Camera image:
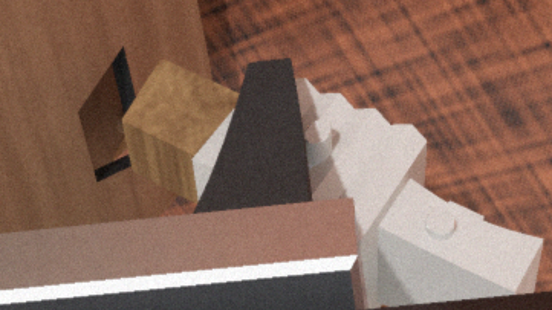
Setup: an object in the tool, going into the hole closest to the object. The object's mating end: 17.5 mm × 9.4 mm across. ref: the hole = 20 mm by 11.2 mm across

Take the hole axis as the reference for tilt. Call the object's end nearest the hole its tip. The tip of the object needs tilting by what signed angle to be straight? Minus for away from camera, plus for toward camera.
-8.3°
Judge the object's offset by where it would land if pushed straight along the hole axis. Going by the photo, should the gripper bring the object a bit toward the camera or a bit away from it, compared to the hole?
A bit away from the camera, 1.5 mm.
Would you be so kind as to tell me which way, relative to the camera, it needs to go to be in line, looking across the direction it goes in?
Away from the camera
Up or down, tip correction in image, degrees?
Down 8.5°
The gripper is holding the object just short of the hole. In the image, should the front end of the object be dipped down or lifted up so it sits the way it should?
down
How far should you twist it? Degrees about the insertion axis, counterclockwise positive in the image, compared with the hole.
-8.9
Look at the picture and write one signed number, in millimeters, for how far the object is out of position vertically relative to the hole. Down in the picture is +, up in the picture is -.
-1.6 mm
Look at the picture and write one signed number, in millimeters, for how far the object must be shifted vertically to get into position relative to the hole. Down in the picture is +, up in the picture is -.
+1.6 mm
